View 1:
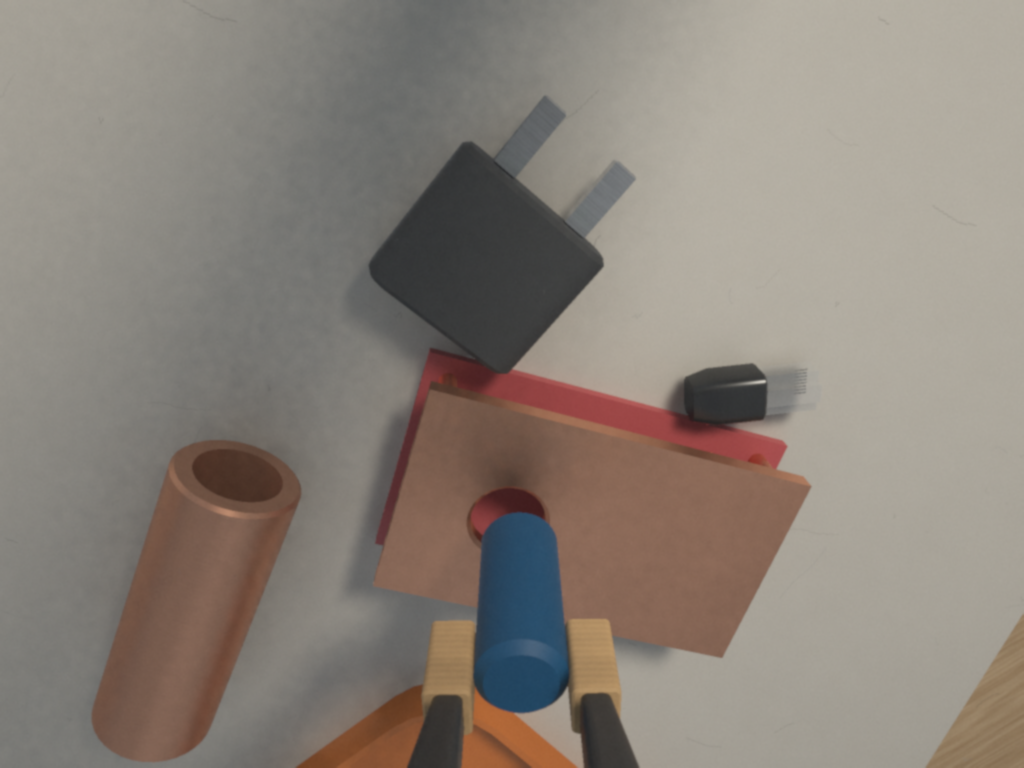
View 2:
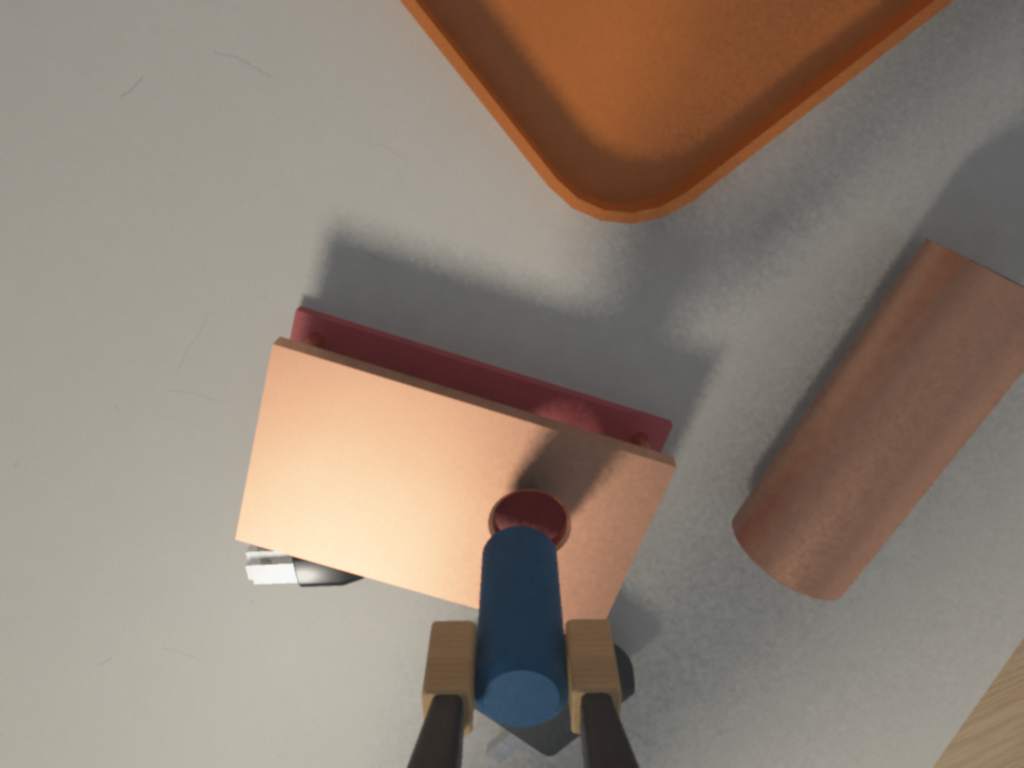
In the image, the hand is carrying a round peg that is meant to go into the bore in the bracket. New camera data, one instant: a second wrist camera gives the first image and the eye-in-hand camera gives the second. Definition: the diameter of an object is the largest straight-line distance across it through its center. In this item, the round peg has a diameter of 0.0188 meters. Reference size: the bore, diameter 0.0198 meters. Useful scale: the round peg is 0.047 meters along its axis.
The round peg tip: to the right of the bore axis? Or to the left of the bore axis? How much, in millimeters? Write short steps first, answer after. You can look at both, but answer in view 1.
Leading end at [519, 540], bore at [508, 522]
Gap along the axis ≈ 10.1 mm
Pushed straight in, it lands at [516, 517]
Its miss has a component of 8.7 px right
Scale that way ≈ 3.84 px/mm
Offset = 8.7 / 3.84 = 2.3 mm
Answer: 2.3 mm right

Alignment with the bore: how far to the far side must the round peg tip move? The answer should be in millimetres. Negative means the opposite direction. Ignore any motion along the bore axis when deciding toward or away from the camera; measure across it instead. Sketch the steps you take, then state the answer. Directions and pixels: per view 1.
View 1: leading end at [519, 540], bore at [508, 522]
View 2: leading end at [519, 552], bore at [529, 524]
Let g be the gap along the axis, d the offset away from view 1's camera, and s the offset to the right in view 1
s ≈ 2.3 mm
In view 1 it looks 4.5 mm out along the axis: 0.55 g + 0.83 d - 0.01 s = 4.5
In view 2 it looks 7.0 mm out along the axis: 0.56 g - 0.82 d + 0.12 s = 7.0
Solving: g = 10.1 mm, d = -1.3 mm
Answer: 1.3
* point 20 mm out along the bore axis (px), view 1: [513, 570]
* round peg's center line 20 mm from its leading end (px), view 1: [520, 592]
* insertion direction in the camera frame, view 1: [-0.06, -0.39, 0.92]
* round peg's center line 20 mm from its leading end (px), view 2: [520, 606]
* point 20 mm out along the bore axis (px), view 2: [526, 573]
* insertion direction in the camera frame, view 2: [0.06, -0.40, 0.91]
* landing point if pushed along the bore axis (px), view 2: [521, 529]
